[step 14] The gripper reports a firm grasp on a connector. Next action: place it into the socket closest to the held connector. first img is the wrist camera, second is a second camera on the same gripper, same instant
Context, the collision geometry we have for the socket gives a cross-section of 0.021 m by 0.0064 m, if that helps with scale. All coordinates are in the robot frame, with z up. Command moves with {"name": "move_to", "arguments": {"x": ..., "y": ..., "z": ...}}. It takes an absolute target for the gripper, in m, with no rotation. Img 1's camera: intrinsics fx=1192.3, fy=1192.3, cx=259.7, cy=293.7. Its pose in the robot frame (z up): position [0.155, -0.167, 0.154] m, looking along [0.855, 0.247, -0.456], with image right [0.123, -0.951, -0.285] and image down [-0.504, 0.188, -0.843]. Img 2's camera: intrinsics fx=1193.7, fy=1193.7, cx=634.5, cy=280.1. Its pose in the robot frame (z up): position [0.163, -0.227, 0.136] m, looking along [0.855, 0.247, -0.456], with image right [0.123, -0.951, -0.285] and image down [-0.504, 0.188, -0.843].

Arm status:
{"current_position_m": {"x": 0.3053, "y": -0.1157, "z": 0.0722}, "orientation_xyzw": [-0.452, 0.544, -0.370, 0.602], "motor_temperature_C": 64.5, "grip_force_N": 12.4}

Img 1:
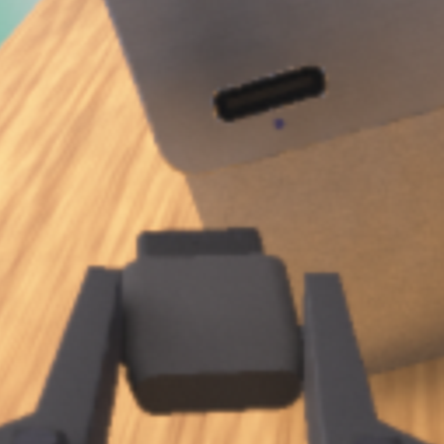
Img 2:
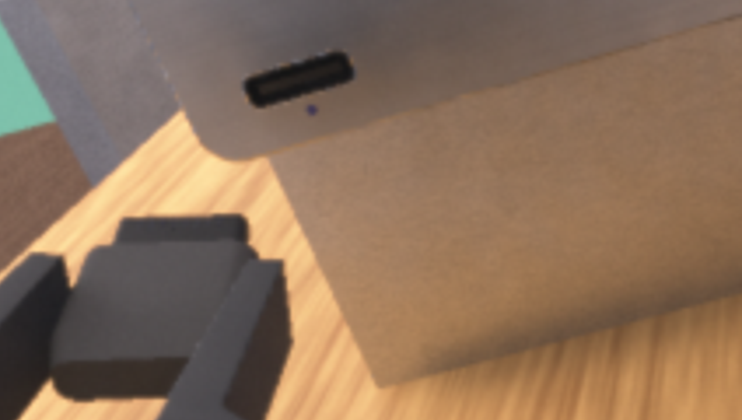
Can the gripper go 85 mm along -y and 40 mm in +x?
{"name": "move_to", "arguments": {"x": 0.3453, "y": -0.2007, "z": 0.0722}}
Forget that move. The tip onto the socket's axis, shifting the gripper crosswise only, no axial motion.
{"name": "move_to", "arguments": {"x": 0.3075, "y": -0.1312, "z": 0.0819}}
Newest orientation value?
[-0.452, 0.544, -0.370, 0.602]
